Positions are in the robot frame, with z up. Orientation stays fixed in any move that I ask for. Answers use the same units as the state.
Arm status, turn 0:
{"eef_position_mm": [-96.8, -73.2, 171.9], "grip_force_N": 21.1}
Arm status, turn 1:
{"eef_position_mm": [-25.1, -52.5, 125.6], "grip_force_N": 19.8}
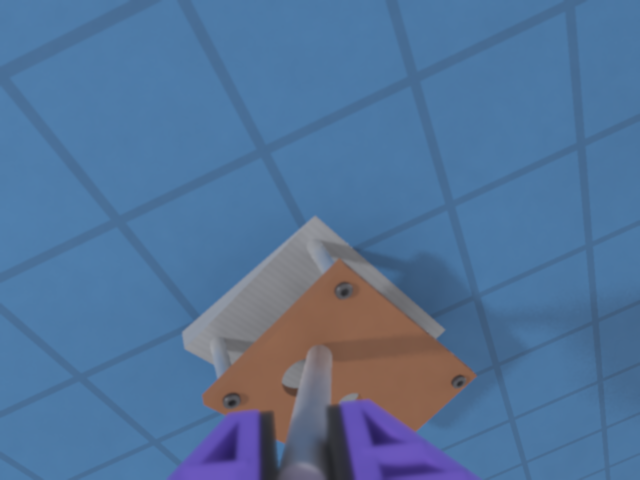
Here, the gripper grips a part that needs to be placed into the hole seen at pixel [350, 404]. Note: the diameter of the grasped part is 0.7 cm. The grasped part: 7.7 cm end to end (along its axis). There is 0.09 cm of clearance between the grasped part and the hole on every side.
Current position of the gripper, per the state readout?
[-25.1, -52.5, 125.6]

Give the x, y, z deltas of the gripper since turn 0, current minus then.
[71.7, 20.7, -46.3]

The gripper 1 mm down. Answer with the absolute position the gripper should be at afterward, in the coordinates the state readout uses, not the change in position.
[-25.1, -52.5, 124.6]
